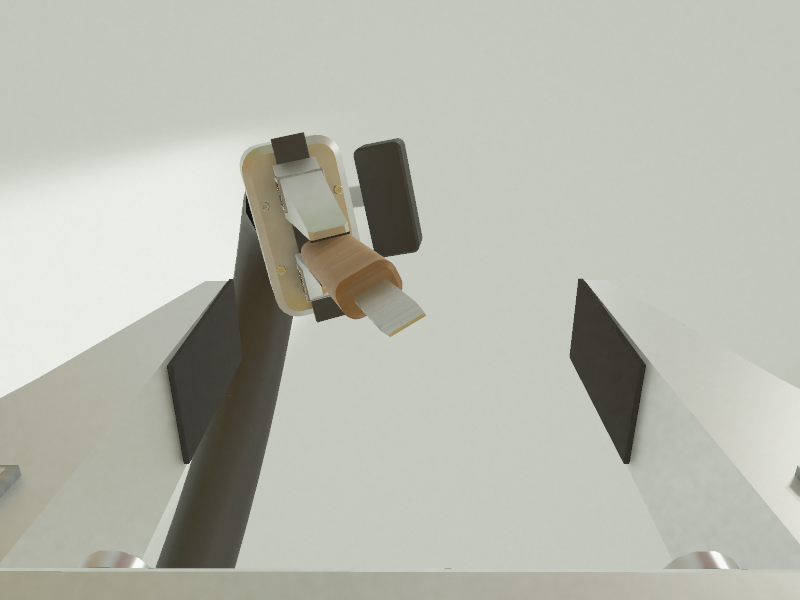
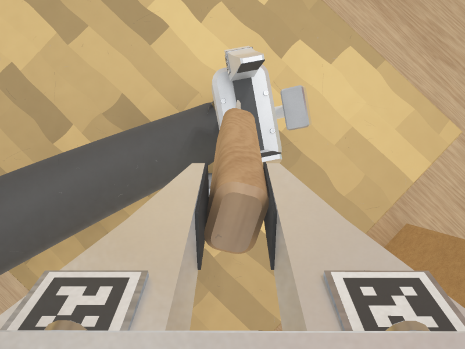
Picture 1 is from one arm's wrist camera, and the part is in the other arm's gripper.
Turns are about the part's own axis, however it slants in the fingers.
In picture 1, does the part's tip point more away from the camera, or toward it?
toward
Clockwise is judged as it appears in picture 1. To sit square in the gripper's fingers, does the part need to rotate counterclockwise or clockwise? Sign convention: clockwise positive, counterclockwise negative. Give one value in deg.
15
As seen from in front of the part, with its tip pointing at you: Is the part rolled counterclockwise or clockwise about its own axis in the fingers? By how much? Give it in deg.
counterclockwise, 15°
